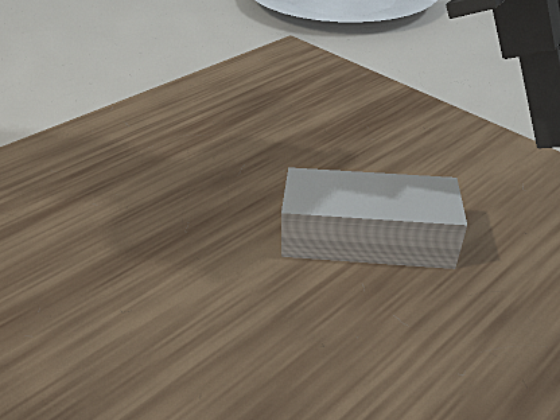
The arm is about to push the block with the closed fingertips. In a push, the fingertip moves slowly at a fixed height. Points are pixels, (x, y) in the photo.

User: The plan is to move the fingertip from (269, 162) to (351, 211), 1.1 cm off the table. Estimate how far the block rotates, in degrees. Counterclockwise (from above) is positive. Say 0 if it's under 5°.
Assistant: 14
